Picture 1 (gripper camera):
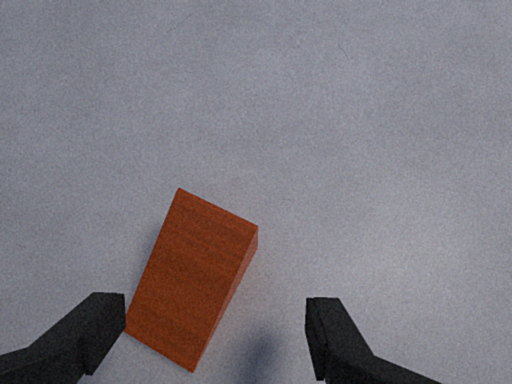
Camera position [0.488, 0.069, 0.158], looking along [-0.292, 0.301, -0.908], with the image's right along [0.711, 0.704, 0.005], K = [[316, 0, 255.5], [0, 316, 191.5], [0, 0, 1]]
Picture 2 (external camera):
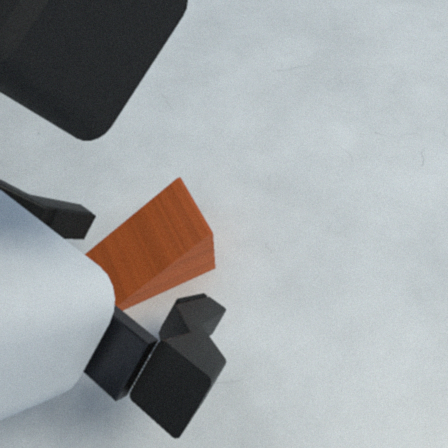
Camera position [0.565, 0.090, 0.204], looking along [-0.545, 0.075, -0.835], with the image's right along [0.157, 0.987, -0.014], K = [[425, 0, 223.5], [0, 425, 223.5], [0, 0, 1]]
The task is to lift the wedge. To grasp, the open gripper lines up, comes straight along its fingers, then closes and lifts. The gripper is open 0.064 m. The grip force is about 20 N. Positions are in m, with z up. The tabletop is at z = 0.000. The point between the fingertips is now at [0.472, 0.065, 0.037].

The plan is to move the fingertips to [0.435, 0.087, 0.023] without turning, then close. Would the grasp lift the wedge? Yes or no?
Yes

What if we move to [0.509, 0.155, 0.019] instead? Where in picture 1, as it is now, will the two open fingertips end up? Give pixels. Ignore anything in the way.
[350, 225] and [488, 228]

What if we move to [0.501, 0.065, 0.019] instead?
[189, 370] and [356, 374]

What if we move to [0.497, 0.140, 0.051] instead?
[321, 203] and [496, 207]

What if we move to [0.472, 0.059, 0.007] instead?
[139, 326] and [285, 329]

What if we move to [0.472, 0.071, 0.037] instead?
[139, 297] and [315, 301]
